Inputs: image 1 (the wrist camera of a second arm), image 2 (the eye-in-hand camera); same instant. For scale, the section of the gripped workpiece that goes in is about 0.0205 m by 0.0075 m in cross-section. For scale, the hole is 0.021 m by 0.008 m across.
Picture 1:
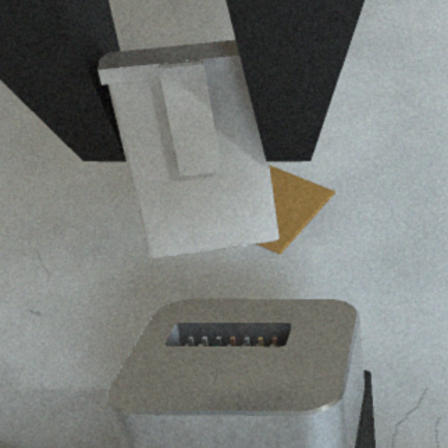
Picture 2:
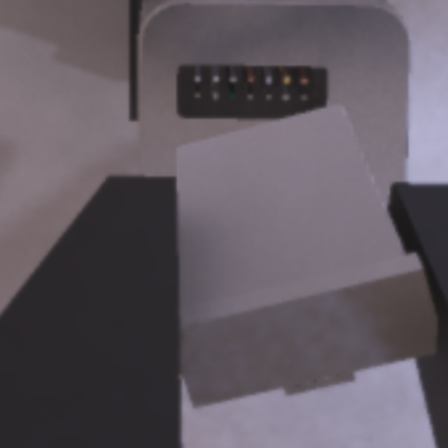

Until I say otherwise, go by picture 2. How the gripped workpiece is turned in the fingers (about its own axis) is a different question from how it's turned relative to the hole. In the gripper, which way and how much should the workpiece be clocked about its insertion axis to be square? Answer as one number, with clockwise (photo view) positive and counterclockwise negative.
18°
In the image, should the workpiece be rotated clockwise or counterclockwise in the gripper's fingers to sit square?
clockwise
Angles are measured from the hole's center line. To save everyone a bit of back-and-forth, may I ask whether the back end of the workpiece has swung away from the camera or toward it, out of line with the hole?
Away
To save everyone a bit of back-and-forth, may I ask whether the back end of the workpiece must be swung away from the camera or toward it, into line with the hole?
Toward
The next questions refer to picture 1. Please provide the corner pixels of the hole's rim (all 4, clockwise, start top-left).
(176, 322), (293, 322), (285, 346), (163, 346)
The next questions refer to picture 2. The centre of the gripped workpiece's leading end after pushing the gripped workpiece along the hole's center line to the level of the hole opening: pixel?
(251, 91)
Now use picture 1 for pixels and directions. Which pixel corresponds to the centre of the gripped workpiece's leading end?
(214, 240)
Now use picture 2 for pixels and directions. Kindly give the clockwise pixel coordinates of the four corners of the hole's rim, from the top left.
(177, 63), (328, 66), (326, 121), (176, 117)
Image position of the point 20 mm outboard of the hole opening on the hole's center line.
(268, 162)
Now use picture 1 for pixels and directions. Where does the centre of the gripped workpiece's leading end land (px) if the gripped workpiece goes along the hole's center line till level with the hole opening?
(229, 333)
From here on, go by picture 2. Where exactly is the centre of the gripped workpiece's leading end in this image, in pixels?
(266, 152)
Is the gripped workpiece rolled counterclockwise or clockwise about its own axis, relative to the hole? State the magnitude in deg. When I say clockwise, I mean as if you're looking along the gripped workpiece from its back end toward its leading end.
18° counterclockwise
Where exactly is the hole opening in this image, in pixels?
(251, 92)
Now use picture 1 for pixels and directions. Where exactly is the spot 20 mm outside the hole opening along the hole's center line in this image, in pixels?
(212, 228)
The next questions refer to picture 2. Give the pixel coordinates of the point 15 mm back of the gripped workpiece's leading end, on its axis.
(282, 230)
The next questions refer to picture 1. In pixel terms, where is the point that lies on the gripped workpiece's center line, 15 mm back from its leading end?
(197, 152)
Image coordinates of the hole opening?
(229, 334)
